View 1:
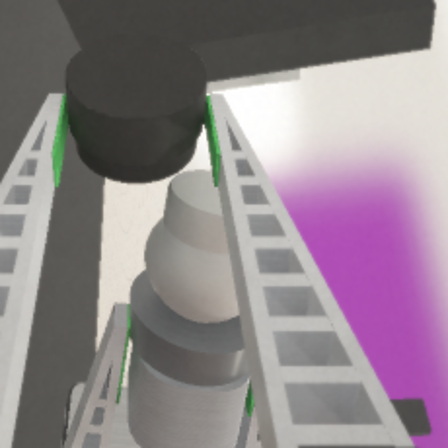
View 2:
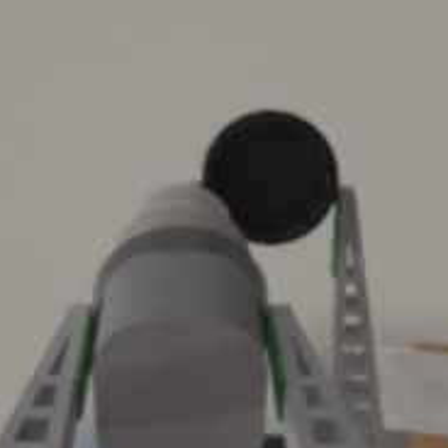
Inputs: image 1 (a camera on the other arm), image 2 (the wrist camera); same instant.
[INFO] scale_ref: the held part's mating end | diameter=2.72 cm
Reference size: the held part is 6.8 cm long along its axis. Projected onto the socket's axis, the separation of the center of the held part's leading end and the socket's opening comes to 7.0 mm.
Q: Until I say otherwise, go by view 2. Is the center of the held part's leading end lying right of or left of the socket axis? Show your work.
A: Tip at (180, 229), socket at (268, 180)
Gap along the axis ≈ 7.0 mm
Pushed straight in, it lands at (184, 225)
Its miss has a component of 84.3 px left
Scale that way ≈ 3.74 px/mm
Offset = 84.3 / 3.74 = 22.5 mm
Answer: left
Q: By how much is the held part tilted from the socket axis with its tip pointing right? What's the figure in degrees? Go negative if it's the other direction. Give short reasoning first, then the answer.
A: Tip at (180, 229)
50 mm back along its center line: (180, 346)
If it were straight, that would be at (145, 264)
The difference has a component of 31.9 px right
At about 4.95 px/mm, that's 31.9 / 4.95 = 6.4 mm
Its rear end leans asin(6.4 / 50) = 7° that way, so its tip points left
Answer: -7
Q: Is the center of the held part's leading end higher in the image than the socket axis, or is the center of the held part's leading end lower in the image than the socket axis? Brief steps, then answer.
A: Tip at (180, 229), socket at (268, 180)
Gap along the axis ≈ 7.0 mm
Pushed straight in, it lands at (184, 225)
Its miss has a component of 46.2 px down in the image
Scale that way ≈ 3.72 px/mm
Offset = 46.2 / 3.72 = 12.4 mm
Answer: lower
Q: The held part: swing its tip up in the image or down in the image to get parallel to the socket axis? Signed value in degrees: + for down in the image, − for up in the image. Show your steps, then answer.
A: Tip at (180, 229)
50 mm back along its center line: (180, 346)
If it were straight, that would be at (145, 264)
The difference has a component of 85.3 px down in the image
At about 4.91 px/mm, that's 85.3 / 4.91 = 17.4 mm
Its rear end leans asin(17.4 / 50) = 20° that way, so its tip points up in the image
Answer: 20
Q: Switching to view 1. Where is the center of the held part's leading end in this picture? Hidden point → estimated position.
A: (217, 191)
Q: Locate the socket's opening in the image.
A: (136, 139)
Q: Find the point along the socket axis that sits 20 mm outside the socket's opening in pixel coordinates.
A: (136, 188)
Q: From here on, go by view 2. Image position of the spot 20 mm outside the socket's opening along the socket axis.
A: (266, 187)
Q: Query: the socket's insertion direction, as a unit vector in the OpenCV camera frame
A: [0.15, -0.10, 0.98]
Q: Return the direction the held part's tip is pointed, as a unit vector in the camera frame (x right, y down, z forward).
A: [0.01, -0.44, 0.90]
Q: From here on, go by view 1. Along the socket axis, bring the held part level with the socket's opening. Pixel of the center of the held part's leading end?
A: (219, 173)
